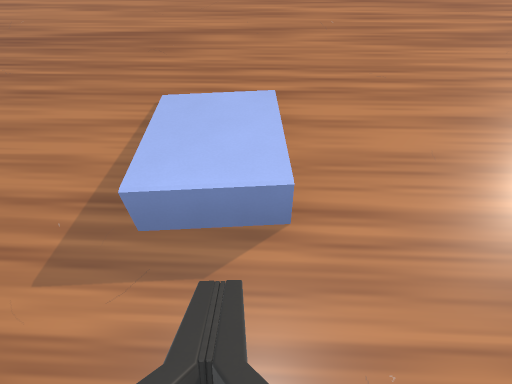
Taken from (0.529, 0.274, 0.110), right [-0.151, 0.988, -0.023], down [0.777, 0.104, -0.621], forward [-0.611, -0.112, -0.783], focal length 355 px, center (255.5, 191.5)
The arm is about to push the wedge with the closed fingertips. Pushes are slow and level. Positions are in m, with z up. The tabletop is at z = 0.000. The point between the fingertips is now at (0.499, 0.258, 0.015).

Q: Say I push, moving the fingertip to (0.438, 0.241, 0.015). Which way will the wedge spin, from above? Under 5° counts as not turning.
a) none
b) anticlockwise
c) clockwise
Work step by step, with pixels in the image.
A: The push goes from (222, 318) to (211, 152).
In the image, it goes mostly up.
The center of mass is at (214, 156). Projected to the push's height, it's at (212, 143).
The push's line passes through the center of mass.
Pushing up, through the center of mass, slides it with almost no turn.
Answer: a
